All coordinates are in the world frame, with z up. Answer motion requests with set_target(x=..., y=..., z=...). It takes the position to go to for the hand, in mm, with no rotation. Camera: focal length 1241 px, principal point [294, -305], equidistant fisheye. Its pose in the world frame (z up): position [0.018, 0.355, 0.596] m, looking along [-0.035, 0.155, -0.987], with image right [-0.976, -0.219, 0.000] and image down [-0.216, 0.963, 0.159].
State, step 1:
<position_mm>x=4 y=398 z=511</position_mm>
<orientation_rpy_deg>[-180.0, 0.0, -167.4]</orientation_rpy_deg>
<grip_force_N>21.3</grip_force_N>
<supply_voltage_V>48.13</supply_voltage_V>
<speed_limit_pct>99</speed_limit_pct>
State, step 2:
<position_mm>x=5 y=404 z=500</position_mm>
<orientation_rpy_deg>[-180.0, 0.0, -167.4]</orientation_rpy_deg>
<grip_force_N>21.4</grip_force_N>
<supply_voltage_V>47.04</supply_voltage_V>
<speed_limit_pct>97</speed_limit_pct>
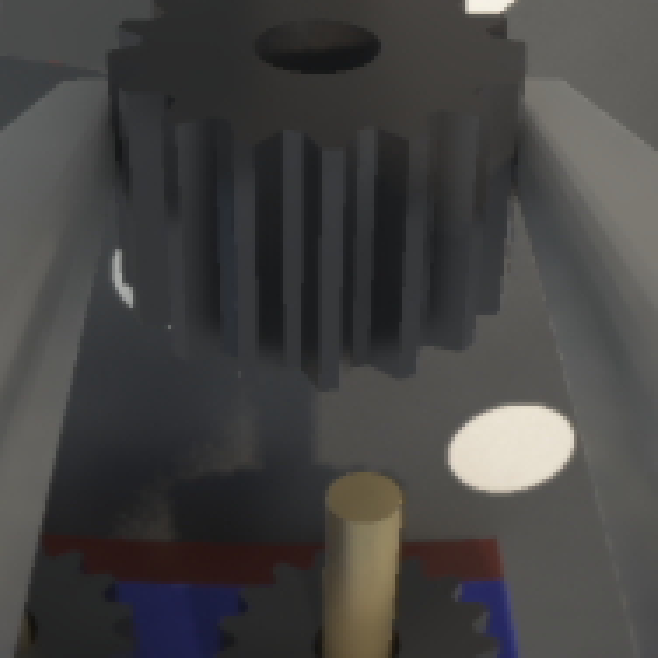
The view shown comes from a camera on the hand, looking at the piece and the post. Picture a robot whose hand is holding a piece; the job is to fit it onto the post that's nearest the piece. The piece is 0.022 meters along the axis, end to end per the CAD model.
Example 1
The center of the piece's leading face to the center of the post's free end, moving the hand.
set_target(x=-8, y=438, z=494)
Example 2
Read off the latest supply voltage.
47.04 V
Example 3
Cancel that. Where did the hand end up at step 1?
x=4 y=398 z=511
